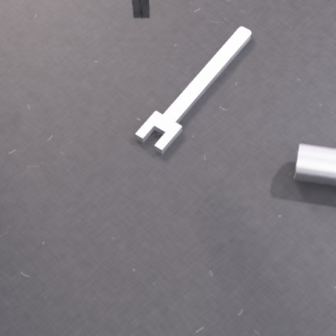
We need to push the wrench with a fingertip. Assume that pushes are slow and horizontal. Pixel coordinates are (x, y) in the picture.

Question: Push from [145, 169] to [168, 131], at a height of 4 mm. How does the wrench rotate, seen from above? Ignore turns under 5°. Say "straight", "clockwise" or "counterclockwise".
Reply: straight
